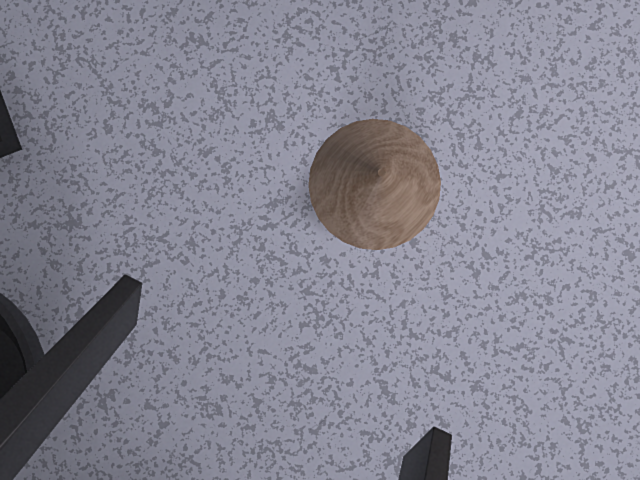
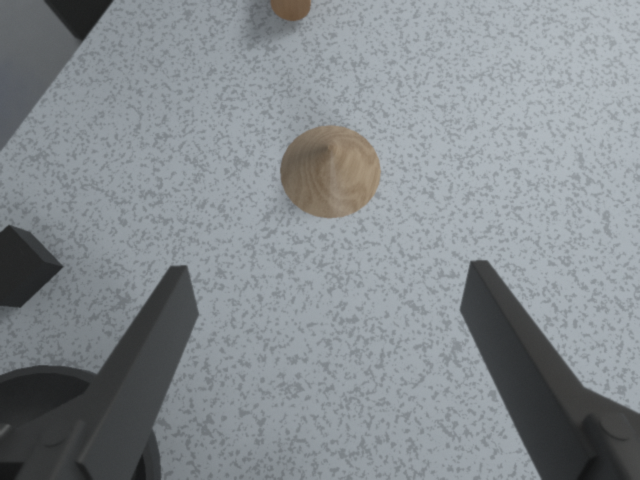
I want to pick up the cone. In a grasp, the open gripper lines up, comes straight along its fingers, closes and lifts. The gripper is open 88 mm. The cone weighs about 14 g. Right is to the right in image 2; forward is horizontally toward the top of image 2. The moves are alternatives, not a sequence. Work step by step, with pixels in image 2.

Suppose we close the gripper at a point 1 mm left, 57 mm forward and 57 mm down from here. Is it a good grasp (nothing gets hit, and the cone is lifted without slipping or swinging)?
Open fingertips: [239, 191] and [412, 188]
Their height above the table: 15 mm
Way in: clear.
Between the pads: nothing. They close 3 mm short of it.
Answer: No.

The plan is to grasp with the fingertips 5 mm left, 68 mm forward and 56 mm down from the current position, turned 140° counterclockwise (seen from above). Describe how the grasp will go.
Open fingertips: [252, 122] and [386, 220]
Their height above the table: 16 mm
Way in: clear.
The fingers overlap it by 15 mm from their tips.
They meet a corner or a slope.
That's too steep for friction to hold.
Answer: It slips out of the fingers as they lift.
